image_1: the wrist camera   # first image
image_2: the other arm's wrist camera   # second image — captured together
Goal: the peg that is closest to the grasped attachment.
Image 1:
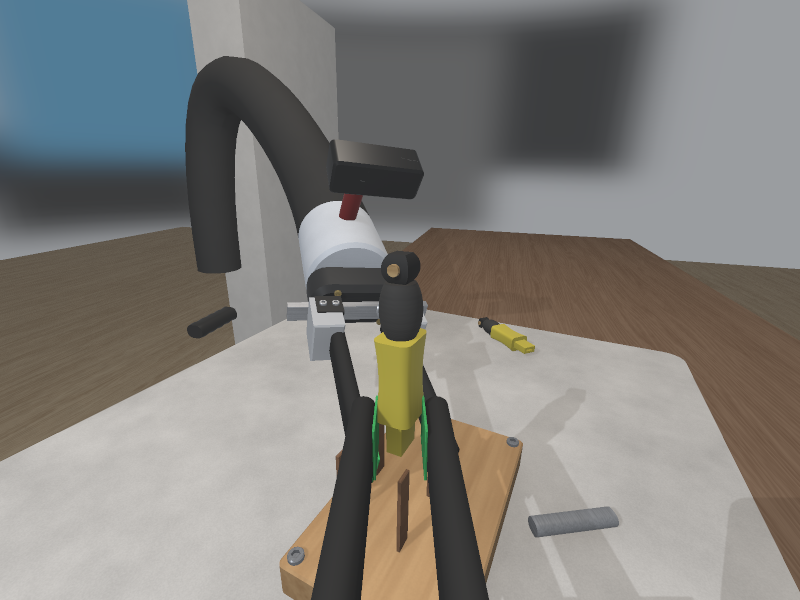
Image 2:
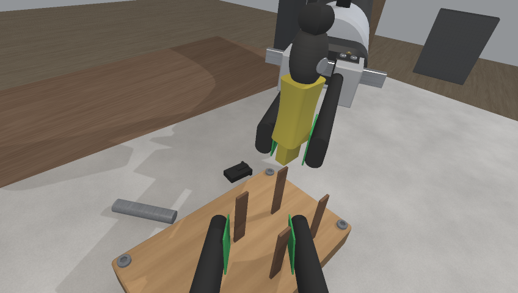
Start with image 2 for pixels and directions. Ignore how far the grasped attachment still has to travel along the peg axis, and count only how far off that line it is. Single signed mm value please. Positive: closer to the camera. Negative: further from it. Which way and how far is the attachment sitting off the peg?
4.0
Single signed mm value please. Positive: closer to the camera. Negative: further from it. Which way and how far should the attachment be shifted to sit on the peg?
-4.0
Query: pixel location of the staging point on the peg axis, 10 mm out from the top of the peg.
(285, 155)
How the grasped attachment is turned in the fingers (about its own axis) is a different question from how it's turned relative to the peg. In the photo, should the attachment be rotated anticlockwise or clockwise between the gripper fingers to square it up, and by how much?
It should be rotated 26° anticlockwise between the fingers.
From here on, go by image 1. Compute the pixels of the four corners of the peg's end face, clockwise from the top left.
(406, 468), (409, 469), (401, 482), (397, 481)
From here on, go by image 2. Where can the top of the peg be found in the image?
(283, 168)
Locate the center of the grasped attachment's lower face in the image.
(286, 158)
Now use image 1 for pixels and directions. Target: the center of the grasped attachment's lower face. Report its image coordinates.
(400, 445)
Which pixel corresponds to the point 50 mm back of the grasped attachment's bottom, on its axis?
(400, 323)
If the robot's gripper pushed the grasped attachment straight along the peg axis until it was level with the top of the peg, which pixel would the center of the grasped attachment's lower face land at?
(400, 467)
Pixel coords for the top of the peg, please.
(403, 475)
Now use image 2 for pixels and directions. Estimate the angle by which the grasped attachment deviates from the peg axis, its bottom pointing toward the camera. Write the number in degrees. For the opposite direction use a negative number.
-2
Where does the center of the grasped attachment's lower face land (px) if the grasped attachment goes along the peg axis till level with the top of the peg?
(283, 173)
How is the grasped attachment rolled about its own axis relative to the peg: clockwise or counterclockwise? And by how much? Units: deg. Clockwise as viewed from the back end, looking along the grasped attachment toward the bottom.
0 deg
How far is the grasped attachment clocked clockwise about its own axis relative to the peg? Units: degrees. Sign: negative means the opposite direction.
0
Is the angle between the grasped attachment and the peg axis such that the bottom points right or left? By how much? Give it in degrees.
Left, 1 deg
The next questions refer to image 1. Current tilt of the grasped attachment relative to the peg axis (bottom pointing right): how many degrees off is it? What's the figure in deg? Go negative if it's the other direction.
1
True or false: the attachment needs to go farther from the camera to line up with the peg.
False
